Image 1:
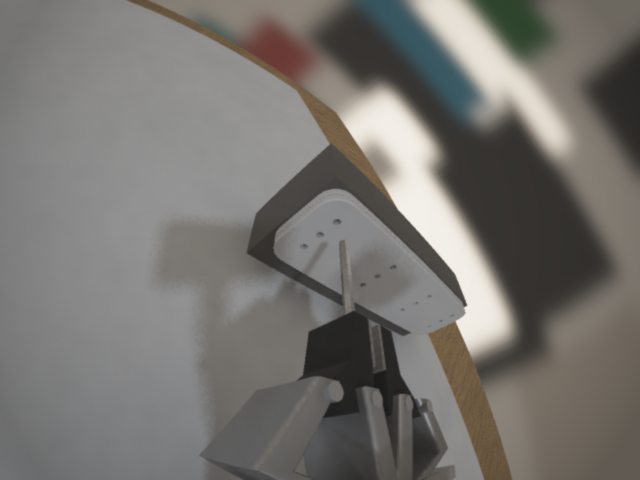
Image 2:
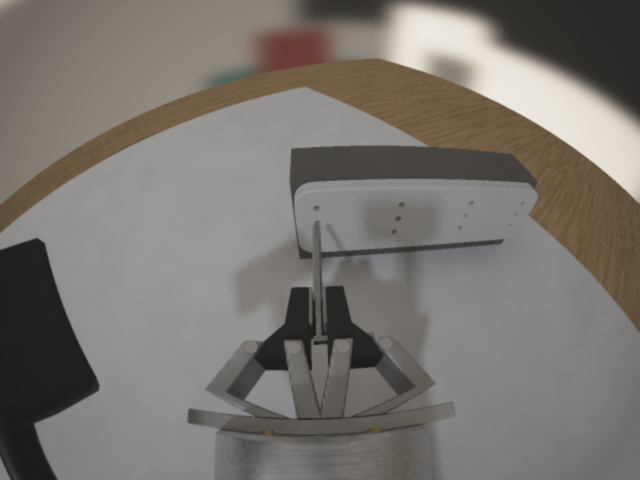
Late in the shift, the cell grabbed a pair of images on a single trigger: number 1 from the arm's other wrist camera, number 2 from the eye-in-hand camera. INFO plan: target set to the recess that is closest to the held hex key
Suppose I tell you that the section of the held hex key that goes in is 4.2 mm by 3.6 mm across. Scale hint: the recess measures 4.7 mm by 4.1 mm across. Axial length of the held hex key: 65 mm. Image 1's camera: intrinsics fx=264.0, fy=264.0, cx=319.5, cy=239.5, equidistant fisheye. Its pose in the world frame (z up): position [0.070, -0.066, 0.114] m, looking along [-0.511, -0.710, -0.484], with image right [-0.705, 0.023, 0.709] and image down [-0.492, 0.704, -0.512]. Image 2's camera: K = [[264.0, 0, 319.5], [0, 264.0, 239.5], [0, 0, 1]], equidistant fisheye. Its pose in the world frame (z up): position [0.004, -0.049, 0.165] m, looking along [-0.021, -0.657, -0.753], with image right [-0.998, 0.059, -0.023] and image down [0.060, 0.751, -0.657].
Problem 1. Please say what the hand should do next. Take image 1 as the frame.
Move the held hex key 1.9 mm left and 3.0 mm to the far side. Then slide it straight in.

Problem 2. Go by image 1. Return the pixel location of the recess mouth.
(336, 222)

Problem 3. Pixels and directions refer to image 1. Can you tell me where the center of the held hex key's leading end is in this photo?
(343, 242)

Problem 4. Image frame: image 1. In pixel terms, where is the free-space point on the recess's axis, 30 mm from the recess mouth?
(341, 269)

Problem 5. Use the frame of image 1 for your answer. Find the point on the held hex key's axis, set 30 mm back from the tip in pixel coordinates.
(348, 299)

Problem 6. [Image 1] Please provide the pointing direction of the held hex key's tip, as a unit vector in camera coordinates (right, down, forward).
[0.00, -0.69, 0.73]

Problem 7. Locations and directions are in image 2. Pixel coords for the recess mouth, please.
(317, 208)

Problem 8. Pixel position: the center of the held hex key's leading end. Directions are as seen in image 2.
(316, 225)

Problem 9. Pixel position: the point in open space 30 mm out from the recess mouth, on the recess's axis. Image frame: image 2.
(320, 247)

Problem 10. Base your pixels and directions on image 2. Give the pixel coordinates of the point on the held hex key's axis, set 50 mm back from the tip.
(318, 311)

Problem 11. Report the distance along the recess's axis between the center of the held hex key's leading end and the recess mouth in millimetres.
17.3 mm

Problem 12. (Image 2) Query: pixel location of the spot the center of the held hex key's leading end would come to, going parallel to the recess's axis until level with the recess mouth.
(314, 204)

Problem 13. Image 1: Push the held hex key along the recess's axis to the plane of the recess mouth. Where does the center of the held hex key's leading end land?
(340, 217)

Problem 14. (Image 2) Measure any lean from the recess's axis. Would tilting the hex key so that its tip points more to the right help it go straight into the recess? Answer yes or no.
no

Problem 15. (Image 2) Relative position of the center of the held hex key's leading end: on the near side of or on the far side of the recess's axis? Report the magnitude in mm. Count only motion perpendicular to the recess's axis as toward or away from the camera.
near side, 3.3 mm

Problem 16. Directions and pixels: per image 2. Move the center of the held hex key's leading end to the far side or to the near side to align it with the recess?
far side
